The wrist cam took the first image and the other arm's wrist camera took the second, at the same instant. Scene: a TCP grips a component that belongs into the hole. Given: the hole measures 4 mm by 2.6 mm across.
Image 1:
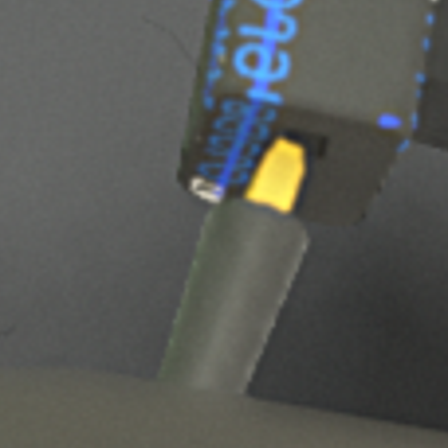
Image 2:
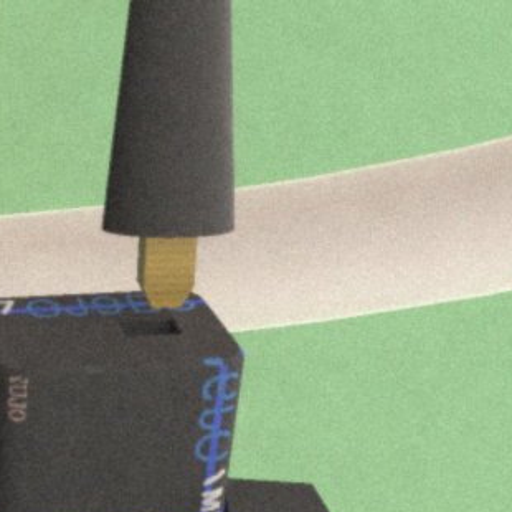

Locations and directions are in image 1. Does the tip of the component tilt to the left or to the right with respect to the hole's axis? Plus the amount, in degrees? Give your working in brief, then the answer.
Tip at [286, 150]
10 mm back along its center line: [232, 297]
If it were straight, that would be at [257, 305]
The difference has a component of 26.2 px to the left
At about 16.84 px/mm, that's 26.2 / 16.84 = 1.6 mm
Its rear end leans asin(1.6 / 10) = 9° that way, so its tip points to the right
=> right, 9 degrees
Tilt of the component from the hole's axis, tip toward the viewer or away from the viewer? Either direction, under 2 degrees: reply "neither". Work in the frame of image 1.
neither
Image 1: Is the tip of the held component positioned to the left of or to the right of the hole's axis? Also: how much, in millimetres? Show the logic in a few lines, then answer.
Tip at [286, 150], hole at [302, 146]
Gap along the axis ≈ 1.1 mm
Pushed straight in, it lands at [289, 133]
Its miss has a component of 15.2 px to the left
Scale that way ≈ 16.53 px/mm
Offset = 15.2 / 16.53 = 0.9 mm
=> left, 0.9 mm
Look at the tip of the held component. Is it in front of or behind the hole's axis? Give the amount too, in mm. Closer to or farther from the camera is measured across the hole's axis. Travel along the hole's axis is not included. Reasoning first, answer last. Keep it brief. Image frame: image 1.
Image 1: tip at [286, 150], hole at [302, 146]
Image 2: tip at [164, 305], hole at [148, 326]
Let g be the gap along the axis, d the offset away from image 1's camera, and s the offset to the right in image 1
s ≈ -0.9 mm
In image 1 it looks 0.4 mm out along the axis: 0.92 g + 0.39 d = 0.4
In image 2 it looks 1.0 mm across the axis (right is positive): -0.91 d + 0.42 s = 1.0
Solving: g = 1.1 mm, d = -1.5 mm
=> in front, 1.5 mm
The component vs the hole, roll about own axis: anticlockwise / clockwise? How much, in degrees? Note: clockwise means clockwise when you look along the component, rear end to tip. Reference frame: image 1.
clockwise, 3 degrees
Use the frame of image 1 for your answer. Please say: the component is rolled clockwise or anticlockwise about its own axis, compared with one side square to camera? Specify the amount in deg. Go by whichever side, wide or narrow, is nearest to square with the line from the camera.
Unclear from this view: probably between 30 degrees clockwise and 1 degree anticlockwise. I'd look again from closer, or from another side.
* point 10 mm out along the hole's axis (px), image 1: [274, 298]
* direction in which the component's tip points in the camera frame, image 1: [0.33, -0.92, 0.20]
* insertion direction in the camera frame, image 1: [0.18, -0.97, 0.19]
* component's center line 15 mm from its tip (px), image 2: [175, 89]
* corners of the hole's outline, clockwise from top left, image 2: [116, 320], [169, 317], [180, 332], [126, 335]
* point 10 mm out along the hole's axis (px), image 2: [161, 191]
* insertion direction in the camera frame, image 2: [-0.03, 0.86, 0.51]
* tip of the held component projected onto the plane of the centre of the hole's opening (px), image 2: [162, 319]
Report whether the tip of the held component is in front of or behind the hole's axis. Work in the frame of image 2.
behind
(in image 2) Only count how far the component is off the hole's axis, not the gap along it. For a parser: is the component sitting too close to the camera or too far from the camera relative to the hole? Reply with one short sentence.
It is too far from the camera.
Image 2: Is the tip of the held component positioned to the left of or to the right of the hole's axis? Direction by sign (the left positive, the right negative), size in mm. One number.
-1.0
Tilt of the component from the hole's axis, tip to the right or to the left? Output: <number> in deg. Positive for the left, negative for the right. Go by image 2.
-3
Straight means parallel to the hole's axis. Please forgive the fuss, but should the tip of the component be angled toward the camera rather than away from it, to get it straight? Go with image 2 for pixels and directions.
No
